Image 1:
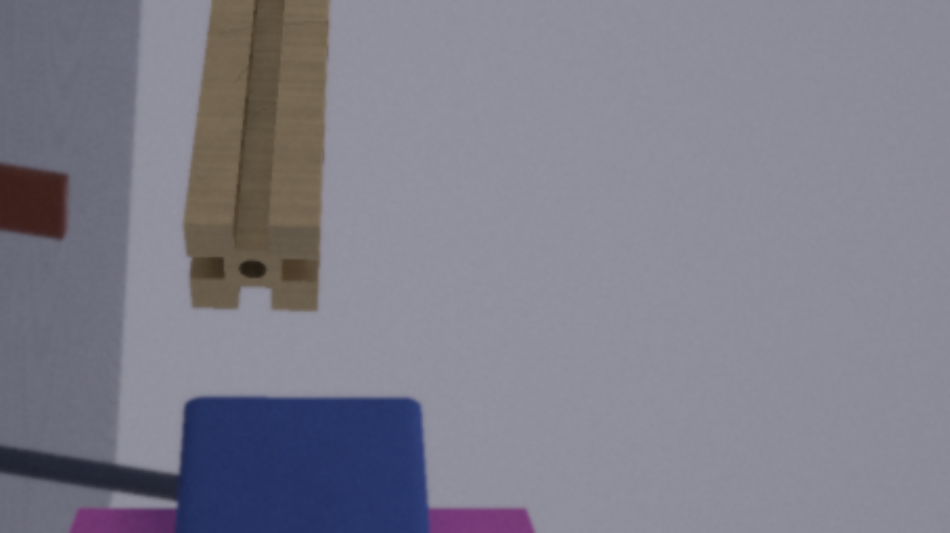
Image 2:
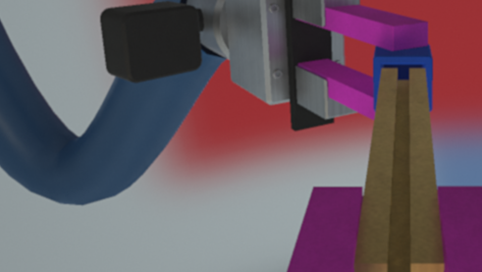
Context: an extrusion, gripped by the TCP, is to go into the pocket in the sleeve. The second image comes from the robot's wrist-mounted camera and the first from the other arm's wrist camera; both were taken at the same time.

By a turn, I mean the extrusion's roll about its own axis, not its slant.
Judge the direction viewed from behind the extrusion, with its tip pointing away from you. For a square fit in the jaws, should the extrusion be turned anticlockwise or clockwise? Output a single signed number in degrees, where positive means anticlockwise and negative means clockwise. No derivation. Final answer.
0
